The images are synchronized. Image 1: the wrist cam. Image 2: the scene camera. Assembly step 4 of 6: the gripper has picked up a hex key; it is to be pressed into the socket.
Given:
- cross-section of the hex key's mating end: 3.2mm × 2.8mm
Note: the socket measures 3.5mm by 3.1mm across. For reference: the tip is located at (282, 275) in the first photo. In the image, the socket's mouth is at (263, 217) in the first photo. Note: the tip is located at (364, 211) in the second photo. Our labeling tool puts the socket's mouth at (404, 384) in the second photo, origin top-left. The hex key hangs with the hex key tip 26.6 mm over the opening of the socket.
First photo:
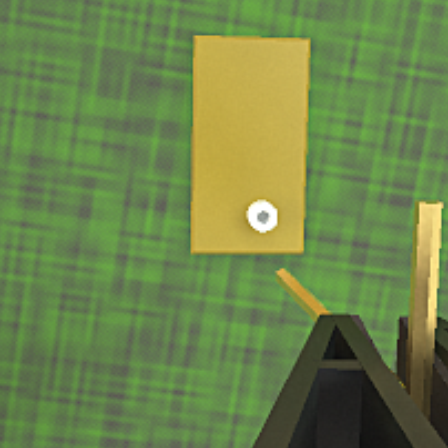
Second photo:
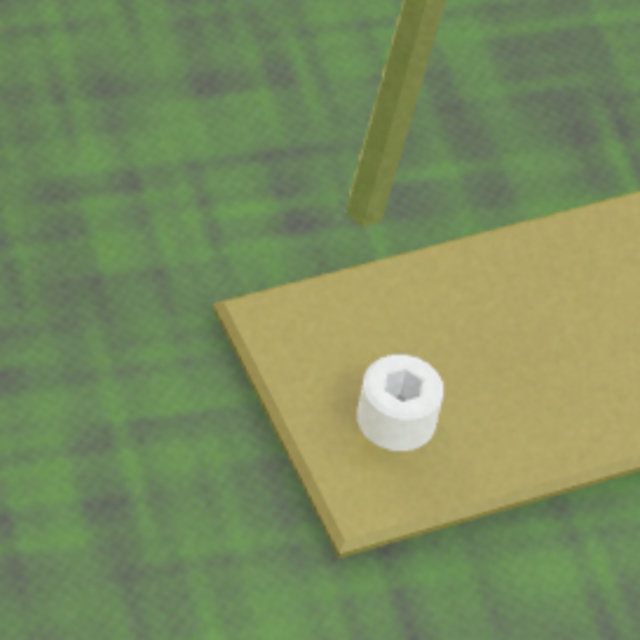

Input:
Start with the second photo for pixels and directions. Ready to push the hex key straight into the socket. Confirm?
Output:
Not yet. Swing the hex key's back end 3° left and 4° farther from the camera, pivoting on its tip. Move the hex key 5.9 mm right and 4.9 mm farther from the camera. Then slide it straight in.
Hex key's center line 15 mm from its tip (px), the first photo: (299, 293)
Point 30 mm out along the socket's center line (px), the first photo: (281, 242)
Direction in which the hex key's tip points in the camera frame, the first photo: [-0.18, -0.14, 0.97]
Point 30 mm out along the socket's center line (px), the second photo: (455, 152)
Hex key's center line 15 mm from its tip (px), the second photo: (397, 94)
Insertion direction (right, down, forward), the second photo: [-0.05, 0.67, 0.74]
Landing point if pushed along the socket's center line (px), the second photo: (324, 414)
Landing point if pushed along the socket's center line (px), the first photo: (266, 249)
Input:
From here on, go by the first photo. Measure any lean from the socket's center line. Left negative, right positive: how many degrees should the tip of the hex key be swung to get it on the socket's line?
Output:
5°
